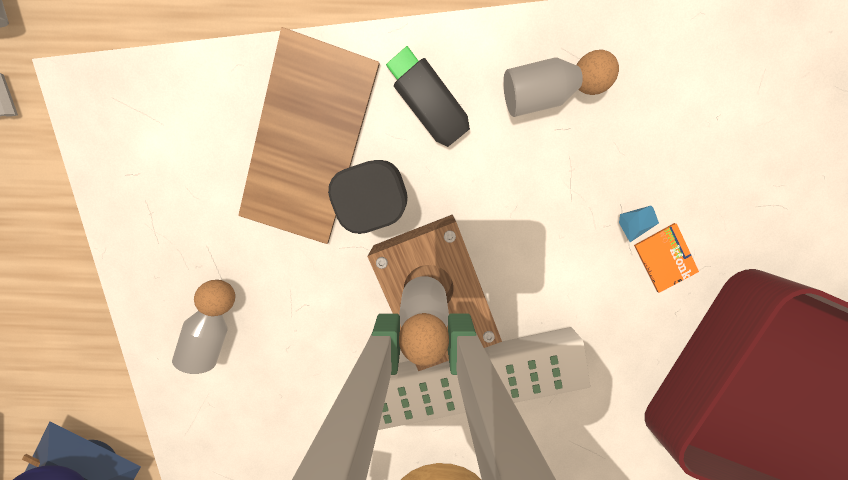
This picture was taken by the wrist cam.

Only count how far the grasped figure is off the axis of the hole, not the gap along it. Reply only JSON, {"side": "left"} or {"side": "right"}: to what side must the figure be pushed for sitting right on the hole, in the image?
{"side": "right"}
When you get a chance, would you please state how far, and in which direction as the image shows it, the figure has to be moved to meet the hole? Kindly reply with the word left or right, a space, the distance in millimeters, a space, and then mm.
right 2 mm
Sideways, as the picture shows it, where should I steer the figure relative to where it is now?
Further right
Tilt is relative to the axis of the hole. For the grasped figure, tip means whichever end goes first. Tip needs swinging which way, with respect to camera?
Away from the camera.
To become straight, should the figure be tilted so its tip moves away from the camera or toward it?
It should be tilted so its tip moves away from the camera.
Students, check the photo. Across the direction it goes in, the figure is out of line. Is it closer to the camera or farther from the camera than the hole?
Farther
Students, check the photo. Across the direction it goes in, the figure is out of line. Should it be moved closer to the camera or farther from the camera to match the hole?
Closer
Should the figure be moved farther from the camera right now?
No
